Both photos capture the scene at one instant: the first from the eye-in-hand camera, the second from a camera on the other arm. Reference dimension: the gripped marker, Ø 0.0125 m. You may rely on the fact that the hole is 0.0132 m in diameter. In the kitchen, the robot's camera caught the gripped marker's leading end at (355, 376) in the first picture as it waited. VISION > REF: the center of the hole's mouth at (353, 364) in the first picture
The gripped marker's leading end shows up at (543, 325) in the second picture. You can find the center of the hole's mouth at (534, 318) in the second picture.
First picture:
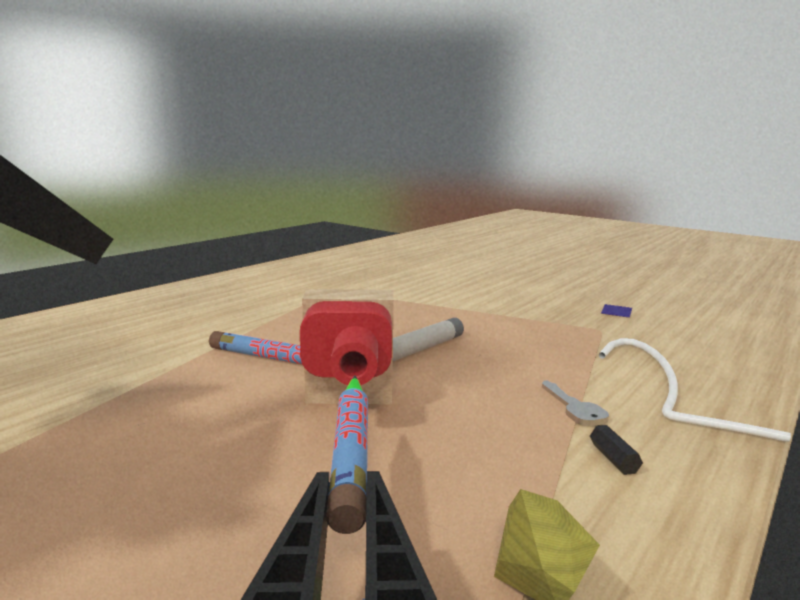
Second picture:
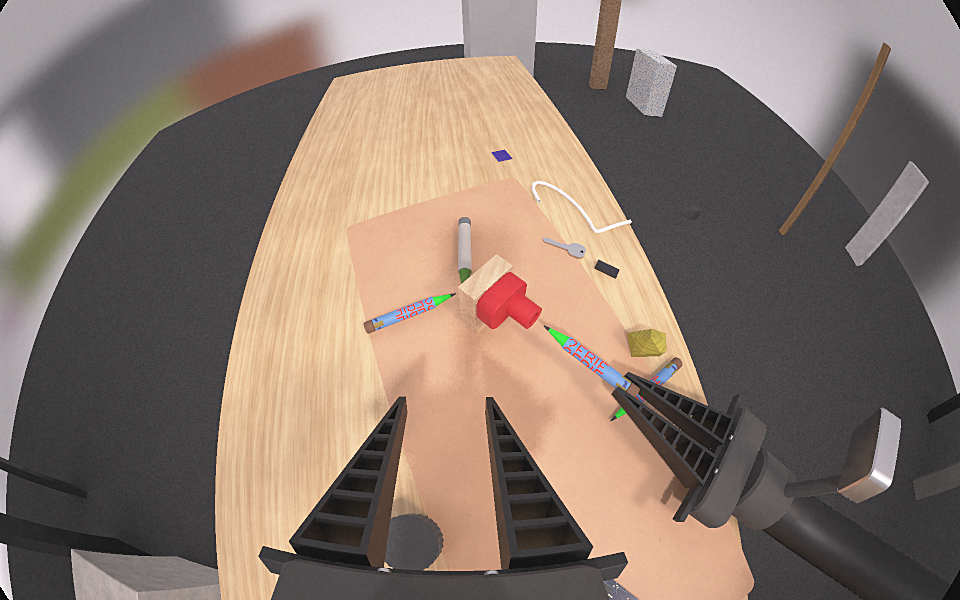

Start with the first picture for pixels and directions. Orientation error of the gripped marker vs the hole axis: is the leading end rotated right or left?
left
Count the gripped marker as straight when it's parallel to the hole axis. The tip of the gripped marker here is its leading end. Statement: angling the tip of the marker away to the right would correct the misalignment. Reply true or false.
true
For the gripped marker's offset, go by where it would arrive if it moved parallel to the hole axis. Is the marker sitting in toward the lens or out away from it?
out
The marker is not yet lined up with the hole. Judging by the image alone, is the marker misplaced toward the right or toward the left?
Toward the right
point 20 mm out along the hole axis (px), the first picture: (351, 382)
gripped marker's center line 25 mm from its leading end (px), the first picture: (353, 401)
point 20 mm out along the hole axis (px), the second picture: (551, 332)
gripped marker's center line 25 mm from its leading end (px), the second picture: (566, 342)
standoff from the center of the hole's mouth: 10.4 mm
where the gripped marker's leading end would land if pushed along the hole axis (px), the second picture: (534, 318)
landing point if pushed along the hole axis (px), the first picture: (356, 367)
